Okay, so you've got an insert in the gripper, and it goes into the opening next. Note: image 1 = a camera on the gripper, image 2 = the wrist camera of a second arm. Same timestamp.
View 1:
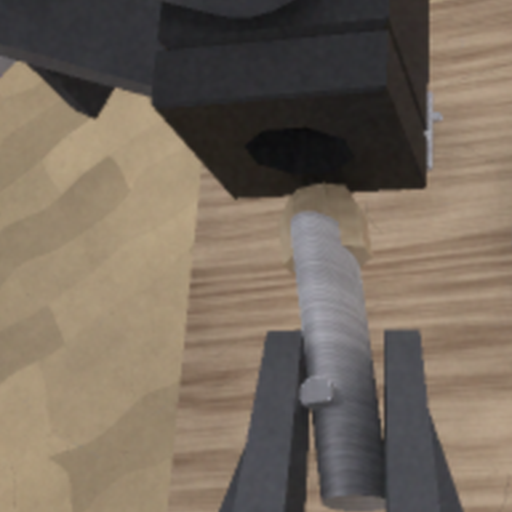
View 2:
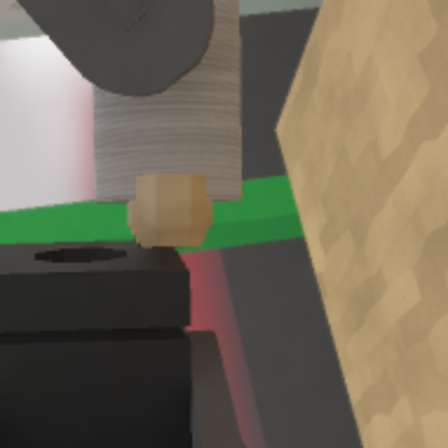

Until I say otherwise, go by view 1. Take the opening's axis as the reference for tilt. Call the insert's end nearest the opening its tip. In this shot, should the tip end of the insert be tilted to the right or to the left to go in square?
It should be tilted to the right.

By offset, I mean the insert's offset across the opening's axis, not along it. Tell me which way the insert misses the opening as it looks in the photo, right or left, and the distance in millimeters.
Right, 2.8 millimeters

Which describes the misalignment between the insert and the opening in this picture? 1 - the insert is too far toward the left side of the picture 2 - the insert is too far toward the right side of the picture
2

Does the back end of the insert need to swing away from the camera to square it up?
Yes

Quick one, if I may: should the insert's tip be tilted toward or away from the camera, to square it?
Toward

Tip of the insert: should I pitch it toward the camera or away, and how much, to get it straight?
Toward, 2°

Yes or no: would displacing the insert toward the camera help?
Yes
